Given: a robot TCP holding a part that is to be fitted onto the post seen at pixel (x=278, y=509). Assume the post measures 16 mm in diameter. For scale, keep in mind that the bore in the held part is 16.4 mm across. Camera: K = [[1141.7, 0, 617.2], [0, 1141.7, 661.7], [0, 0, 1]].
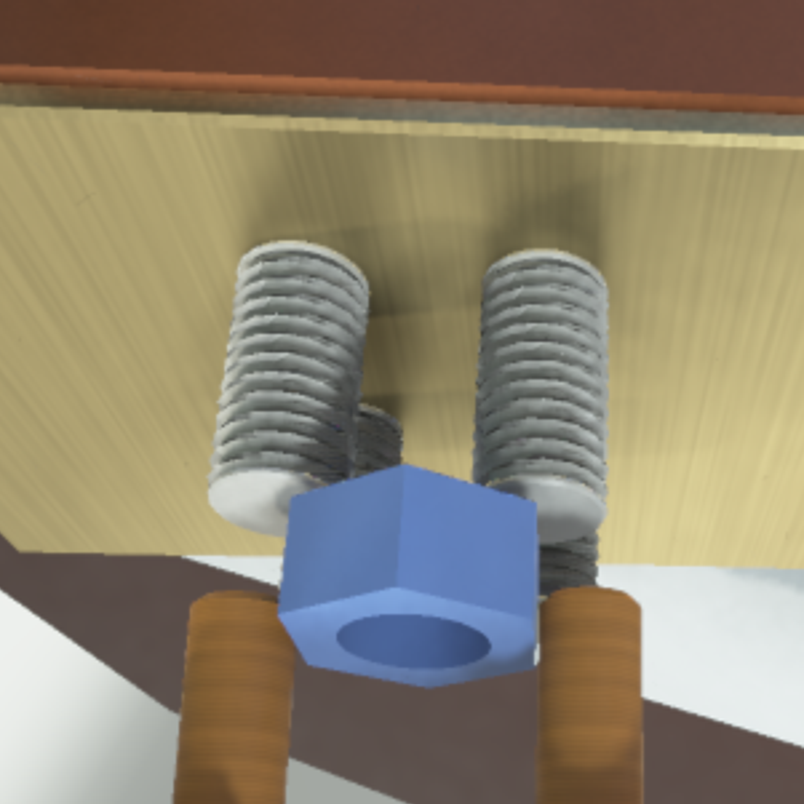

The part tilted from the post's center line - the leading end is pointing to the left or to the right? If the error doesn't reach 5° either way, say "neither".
neither

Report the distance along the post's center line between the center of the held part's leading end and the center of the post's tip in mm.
3 mm

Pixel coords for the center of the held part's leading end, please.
[422, 529]

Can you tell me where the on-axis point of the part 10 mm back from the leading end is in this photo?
[416, 612]

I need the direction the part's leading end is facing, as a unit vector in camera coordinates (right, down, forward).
[0.00, -0.94, 0.35]

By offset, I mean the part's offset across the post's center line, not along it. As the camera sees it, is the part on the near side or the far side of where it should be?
the near side

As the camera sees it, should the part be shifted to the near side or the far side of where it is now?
the far side

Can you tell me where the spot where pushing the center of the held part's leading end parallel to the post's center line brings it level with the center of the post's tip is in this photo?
[423, 506]

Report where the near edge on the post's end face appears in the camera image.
[277, 478]

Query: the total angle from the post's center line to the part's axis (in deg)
0°
